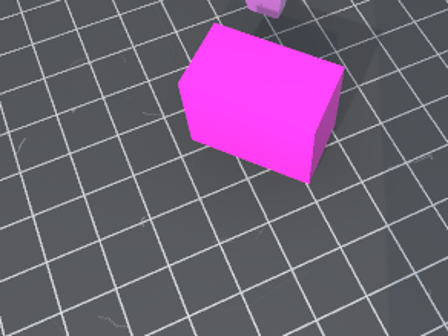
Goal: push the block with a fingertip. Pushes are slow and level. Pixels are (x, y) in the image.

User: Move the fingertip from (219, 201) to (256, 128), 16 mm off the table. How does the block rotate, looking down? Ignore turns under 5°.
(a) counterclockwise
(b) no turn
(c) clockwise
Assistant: b
